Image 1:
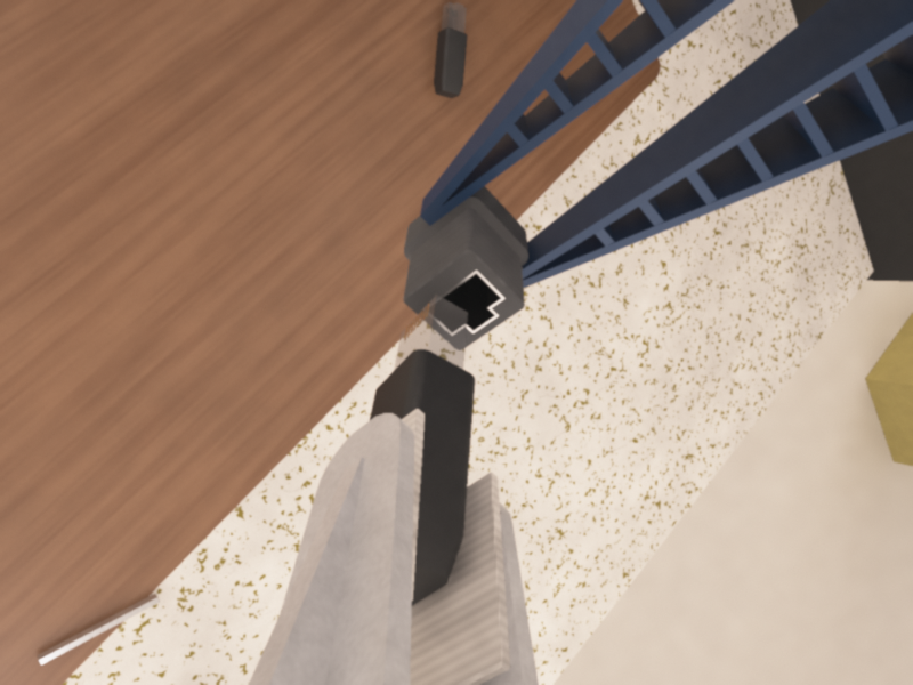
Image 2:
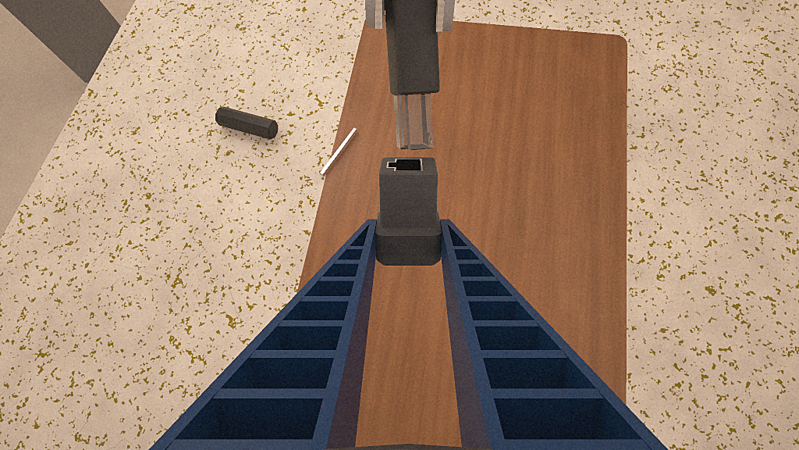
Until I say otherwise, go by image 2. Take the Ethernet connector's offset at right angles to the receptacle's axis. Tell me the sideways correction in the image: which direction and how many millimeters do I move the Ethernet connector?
Left, 2 mm

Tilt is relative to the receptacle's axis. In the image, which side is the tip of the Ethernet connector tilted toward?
Right

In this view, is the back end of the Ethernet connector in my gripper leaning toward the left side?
Yes

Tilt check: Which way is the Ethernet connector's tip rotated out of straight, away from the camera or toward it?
The tip is rotated 6° toward the camera.

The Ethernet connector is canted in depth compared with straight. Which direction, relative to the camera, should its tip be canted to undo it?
Away from the camera

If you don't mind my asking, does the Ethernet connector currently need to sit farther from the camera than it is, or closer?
closer
